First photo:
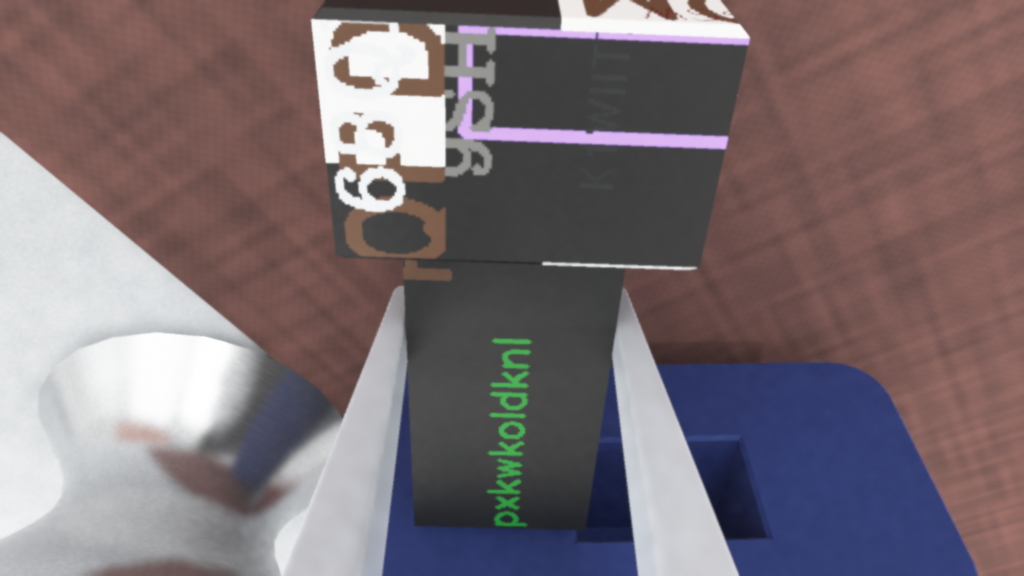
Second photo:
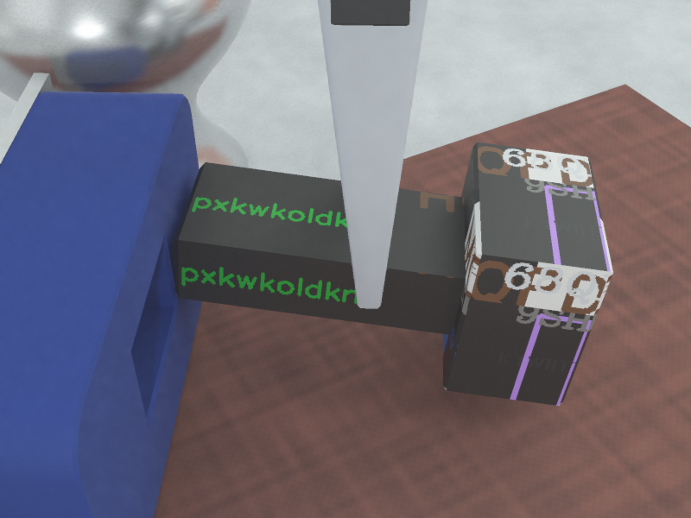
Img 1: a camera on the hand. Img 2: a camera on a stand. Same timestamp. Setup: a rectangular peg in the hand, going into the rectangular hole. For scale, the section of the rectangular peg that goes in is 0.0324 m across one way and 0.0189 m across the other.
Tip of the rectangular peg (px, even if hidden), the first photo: (500, 493)
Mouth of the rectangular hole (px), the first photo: (662, 485)
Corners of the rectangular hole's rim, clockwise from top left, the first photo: (568, 441), (738, 438), (768, 535), (577, 539)
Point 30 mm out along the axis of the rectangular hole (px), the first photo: (684, 388)
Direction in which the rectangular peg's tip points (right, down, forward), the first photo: [-0.04, 0.82, 0.58]
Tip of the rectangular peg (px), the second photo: (187, 227)
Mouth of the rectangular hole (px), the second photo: (157, 327)
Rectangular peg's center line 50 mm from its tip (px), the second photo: (382, 254)
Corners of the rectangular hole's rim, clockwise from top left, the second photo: (165, 236), (177, 307), (148, 423), (132, 351)
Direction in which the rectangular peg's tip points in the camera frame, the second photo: [-0.99, -0.13, 0.00]
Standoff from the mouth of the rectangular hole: 1.7 mm
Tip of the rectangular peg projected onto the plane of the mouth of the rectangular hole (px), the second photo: (181, 227)
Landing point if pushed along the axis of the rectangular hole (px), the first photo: (500, 497)

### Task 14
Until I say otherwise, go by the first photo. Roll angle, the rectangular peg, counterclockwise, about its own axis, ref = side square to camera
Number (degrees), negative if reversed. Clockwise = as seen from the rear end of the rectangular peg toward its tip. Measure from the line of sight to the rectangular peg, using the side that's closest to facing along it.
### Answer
2

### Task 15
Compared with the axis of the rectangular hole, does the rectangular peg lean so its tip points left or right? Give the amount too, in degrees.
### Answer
Left, 1 degree

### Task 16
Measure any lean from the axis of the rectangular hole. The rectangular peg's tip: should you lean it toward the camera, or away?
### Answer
away

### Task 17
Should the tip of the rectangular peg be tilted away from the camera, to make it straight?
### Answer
Yes

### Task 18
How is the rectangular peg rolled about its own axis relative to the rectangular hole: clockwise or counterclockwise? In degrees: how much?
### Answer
Clockwise, 1 degree

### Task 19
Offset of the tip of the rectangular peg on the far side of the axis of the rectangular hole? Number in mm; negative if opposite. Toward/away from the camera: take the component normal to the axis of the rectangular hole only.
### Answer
-8.1

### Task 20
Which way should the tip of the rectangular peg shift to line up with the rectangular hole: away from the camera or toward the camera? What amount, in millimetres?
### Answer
Away, 8.1 mm

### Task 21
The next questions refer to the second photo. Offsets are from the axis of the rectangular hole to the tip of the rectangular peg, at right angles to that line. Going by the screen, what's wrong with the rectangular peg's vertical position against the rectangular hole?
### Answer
It's high

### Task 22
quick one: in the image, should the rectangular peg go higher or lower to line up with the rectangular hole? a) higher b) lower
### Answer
b
